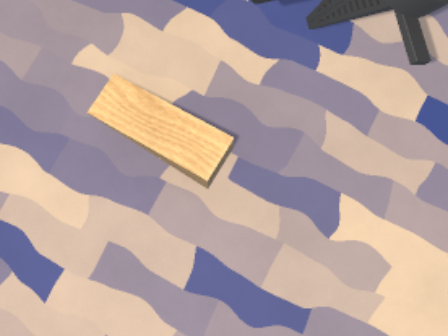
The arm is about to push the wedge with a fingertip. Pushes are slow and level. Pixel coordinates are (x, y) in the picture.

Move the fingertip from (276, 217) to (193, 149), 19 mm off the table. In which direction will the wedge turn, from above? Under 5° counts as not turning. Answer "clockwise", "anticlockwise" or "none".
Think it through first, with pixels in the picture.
In the picture, it goes mostly left.
The center of mass is at (176, 137).
The push's line passes through the center of mass.
Pushing left, through the center of mass, slides it with almost no turn.
Answer: none
